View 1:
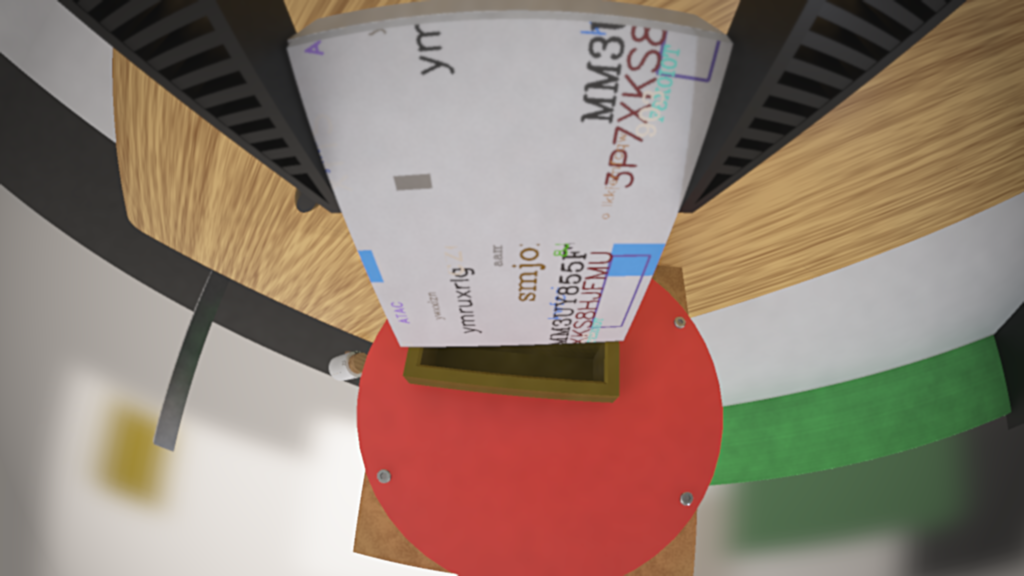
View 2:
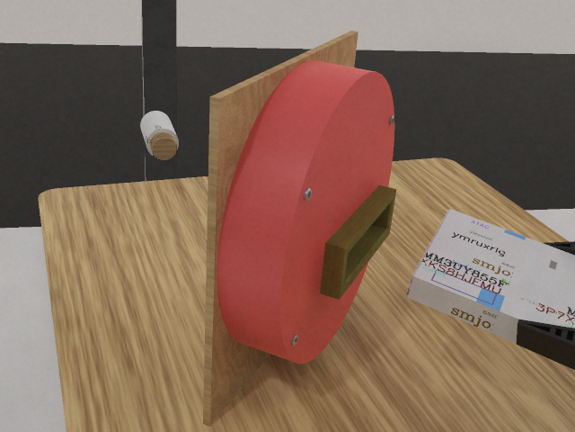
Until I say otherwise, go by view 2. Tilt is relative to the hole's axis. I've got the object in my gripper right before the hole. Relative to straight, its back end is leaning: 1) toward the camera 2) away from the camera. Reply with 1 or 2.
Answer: 2
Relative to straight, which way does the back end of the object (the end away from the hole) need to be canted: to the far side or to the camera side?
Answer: Camera side
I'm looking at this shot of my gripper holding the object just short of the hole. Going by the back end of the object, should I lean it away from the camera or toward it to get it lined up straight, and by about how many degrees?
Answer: Toward the camera, 4°
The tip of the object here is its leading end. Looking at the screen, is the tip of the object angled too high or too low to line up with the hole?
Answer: Too high
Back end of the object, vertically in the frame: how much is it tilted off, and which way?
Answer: 6°, down
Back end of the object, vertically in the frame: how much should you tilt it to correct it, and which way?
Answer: 6°, up
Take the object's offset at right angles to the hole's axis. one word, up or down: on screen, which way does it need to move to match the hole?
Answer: down
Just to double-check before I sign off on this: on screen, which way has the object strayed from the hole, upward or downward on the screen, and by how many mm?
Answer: Upward, 3.8 mm
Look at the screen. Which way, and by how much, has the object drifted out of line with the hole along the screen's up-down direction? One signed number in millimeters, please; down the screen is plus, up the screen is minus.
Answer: -3.8 mm
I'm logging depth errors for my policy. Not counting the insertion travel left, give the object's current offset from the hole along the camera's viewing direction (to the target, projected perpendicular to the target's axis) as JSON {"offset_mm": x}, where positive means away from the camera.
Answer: {"offset_mm": -1.6}
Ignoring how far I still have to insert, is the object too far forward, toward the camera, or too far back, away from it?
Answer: It's too far forward.
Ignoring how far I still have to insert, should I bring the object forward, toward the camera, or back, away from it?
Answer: I should bring it back.
